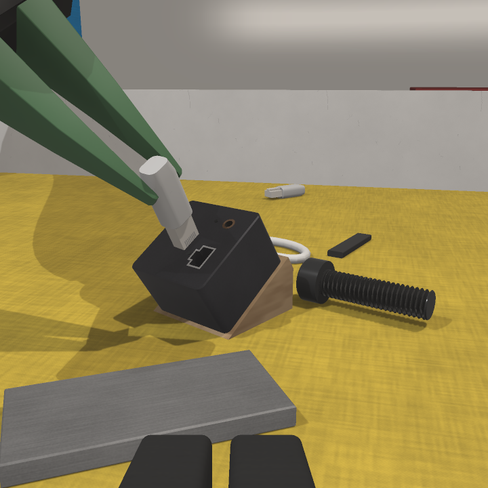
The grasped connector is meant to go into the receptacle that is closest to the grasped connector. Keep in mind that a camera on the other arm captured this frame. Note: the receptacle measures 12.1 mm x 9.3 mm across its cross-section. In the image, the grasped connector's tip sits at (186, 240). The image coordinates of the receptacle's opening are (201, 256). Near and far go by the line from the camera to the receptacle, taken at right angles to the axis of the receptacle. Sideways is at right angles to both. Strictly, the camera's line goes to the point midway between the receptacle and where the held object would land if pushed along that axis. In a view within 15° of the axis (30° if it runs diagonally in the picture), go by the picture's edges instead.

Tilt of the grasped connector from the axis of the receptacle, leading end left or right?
left
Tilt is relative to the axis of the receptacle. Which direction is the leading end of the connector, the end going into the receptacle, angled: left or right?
left
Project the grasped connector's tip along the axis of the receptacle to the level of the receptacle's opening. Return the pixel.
(195, 255)
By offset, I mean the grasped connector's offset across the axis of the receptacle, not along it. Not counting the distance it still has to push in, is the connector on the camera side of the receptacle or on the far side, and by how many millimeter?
On the far side, 3 mm.
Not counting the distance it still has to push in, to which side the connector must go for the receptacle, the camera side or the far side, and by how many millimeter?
To the camera side, 3 mm.
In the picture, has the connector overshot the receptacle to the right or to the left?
It has overshot to the left.
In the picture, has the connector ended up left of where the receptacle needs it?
Yes
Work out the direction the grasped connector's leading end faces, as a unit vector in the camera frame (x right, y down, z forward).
[0.24, 0.69, 0.68]
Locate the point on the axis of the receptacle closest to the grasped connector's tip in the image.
(192, 241)
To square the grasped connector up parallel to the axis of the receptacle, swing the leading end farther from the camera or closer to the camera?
closer
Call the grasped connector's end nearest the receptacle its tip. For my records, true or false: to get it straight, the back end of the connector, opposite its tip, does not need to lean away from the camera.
False
